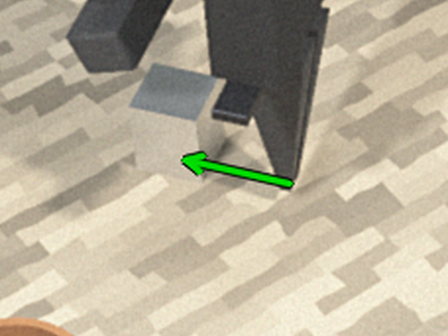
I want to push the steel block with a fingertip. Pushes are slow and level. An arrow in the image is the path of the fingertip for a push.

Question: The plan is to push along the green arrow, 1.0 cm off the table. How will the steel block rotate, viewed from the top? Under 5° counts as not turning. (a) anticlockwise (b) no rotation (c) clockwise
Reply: c

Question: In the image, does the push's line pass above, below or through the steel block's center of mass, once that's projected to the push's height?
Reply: Below it

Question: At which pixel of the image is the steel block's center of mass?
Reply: (177, 123)

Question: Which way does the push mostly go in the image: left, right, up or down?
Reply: left

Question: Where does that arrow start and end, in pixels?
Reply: From (289, 183) to (185, 160)
